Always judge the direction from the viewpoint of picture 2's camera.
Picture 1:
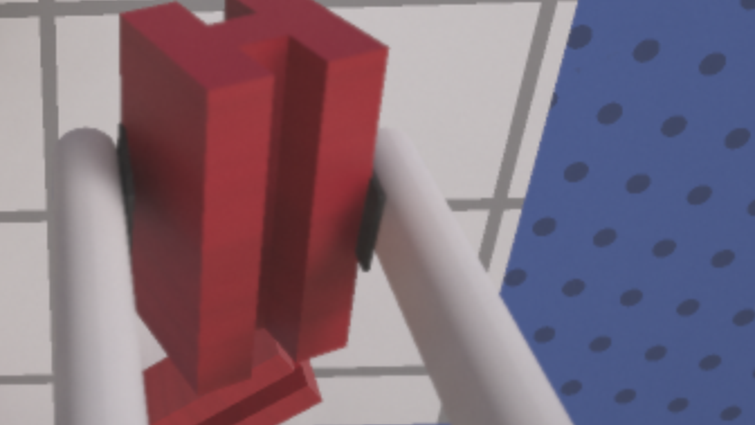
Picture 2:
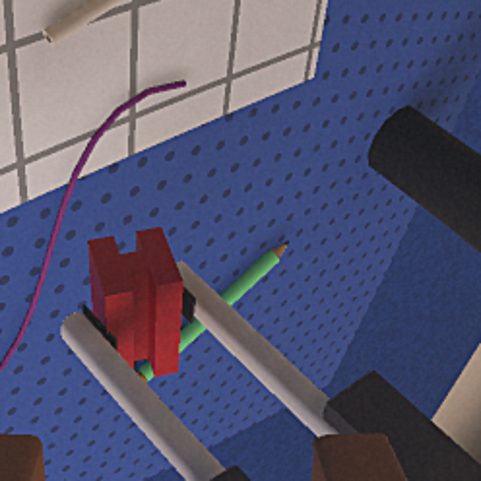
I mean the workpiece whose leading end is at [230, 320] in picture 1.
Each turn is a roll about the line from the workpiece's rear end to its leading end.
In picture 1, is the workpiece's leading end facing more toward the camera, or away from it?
away

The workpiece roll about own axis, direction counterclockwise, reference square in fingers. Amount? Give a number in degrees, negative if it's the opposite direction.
-21

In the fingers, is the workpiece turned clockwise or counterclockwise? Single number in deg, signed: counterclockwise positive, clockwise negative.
-21
